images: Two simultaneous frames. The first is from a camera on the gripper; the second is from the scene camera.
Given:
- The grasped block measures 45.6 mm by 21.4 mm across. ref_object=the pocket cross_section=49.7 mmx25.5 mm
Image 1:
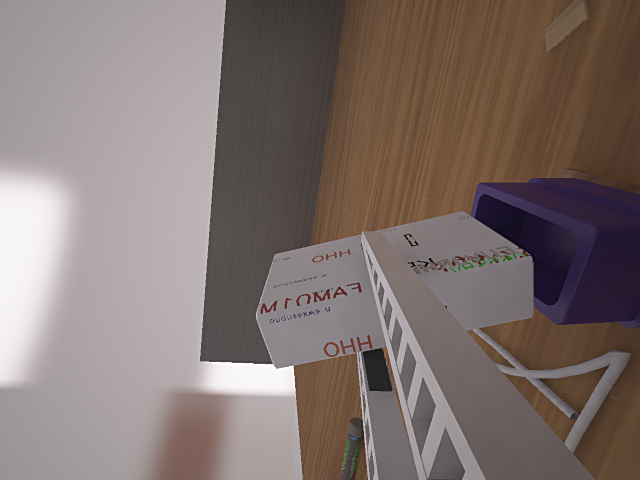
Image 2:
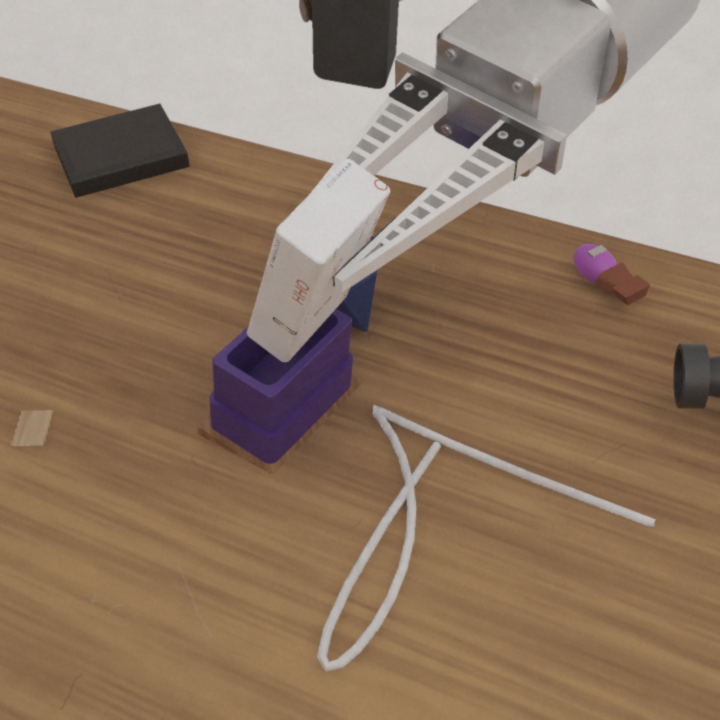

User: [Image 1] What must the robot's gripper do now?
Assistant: Tilt the grasped block's back end 11 degrees toward the top of the picture and 12 degrees nearer to the camera, pivoting on its leading end. Twist it 2 degrees clockwise, as seen from its back end. Move the grasped block 4.8 mm toward the top of the picture and 5.2 mm further from the camera. Then slide it straight in.
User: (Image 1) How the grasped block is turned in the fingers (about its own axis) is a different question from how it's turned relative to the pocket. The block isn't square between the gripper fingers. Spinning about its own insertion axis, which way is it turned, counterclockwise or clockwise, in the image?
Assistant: counterclockwise
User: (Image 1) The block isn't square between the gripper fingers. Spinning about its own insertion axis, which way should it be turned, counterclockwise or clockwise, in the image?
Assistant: clockwise
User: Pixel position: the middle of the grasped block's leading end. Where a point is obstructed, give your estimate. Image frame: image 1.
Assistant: [492, 256]
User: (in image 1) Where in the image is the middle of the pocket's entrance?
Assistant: [511, 242]
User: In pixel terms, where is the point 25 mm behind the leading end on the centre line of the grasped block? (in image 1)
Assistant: [421, 271]
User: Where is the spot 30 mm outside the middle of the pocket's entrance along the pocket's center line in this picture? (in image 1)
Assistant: [434, 243]
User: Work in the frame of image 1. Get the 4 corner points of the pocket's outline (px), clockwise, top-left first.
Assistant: [480, 191], [582, 235], [554, 311], [468, 246]
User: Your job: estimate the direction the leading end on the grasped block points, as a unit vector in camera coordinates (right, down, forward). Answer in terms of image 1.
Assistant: [0.97, -0.22, -0.07]
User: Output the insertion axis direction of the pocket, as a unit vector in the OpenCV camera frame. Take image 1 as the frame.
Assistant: [0.99, -0.02, 0.12]
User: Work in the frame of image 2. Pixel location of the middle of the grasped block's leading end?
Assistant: [297, 313]
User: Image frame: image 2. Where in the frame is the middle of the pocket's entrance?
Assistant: [283, 338]
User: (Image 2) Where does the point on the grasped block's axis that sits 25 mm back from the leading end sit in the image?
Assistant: [308, 283]
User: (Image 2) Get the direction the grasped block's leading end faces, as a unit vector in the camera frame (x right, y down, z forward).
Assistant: [-0.22, 0.45, 0.86]
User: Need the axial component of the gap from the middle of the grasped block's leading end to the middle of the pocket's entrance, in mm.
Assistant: 11.4
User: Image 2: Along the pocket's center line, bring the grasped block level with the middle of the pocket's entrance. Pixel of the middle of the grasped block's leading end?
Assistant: [297, 332]
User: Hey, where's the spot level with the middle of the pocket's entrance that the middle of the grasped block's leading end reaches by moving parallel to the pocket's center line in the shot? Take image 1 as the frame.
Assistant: [522, 255]
